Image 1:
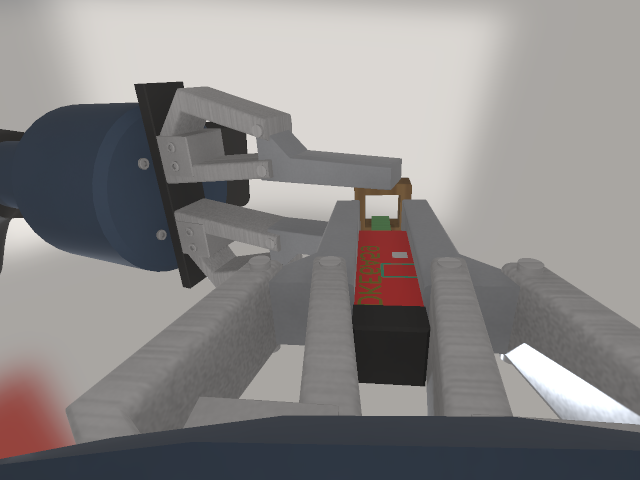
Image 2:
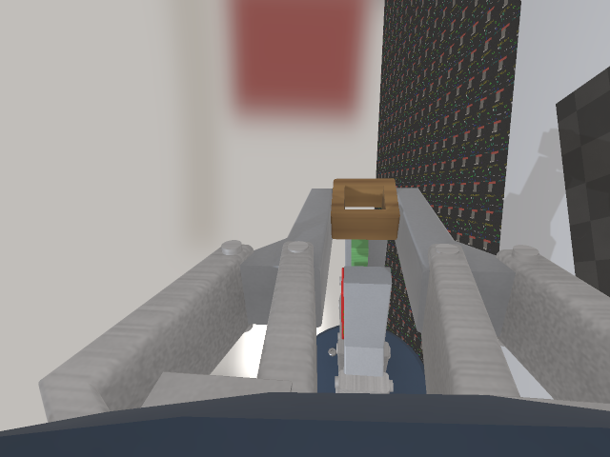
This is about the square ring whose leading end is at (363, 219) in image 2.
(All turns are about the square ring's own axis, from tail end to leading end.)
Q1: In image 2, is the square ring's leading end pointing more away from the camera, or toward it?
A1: Away
